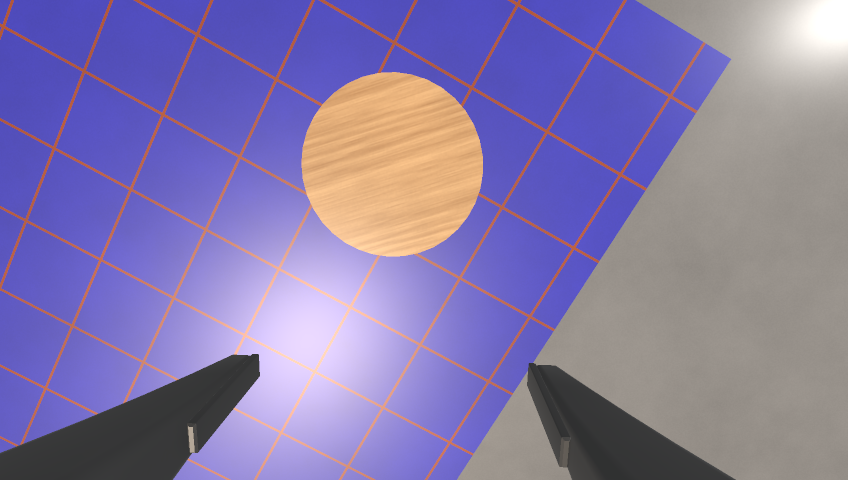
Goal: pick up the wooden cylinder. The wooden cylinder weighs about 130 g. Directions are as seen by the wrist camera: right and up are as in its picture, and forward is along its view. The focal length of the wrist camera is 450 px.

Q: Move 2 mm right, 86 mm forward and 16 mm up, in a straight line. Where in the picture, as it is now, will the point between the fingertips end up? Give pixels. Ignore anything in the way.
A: (411, 279)

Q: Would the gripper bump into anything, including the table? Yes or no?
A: No

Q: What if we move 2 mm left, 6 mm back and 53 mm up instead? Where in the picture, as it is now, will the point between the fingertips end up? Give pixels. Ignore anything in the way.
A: (382, 162)

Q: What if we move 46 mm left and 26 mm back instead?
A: (156, 408)

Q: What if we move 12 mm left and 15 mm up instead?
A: (348, 313)

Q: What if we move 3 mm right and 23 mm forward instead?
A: (406, 348)

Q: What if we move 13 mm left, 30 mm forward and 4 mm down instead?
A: (360, 355)

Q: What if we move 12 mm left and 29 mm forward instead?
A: (362, 343)

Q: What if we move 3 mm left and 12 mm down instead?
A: (382, 414)
